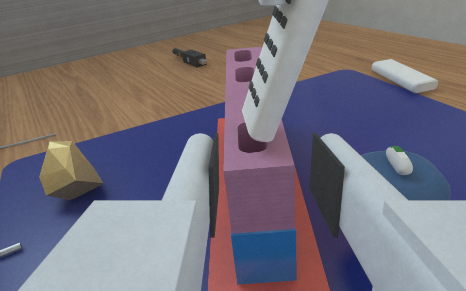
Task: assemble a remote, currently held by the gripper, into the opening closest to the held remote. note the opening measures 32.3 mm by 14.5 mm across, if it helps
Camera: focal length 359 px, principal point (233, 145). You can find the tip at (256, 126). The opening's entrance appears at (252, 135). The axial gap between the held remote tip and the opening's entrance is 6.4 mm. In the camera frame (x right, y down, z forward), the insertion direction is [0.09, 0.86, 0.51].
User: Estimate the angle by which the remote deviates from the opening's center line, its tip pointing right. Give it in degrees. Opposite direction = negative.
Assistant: -21

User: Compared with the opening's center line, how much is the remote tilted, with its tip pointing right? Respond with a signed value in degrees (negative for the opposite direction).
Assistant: -21

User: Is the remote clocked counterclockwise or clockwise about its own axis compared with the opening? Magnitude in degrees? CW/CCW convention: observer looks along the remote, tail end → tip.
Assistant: 7° counterclockwise

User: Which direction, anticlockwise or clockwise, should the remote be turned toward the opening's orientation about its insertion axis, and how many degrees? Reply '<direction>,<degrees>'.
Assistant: clockwise,7

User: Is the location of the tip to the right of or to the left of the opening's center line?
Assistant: Right

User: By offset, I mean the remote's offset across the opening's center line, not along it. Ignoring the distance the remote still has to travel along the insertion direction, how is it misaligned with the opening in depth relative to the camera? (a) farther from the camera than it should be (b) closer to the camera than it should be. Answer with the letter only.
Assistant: b

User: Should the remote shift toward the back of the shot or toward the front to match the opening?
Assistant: Toward the back
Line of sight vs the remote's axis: 62°
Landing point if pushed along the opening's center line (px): (256, 137)
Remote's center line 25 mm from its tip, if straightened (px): (252, 78)
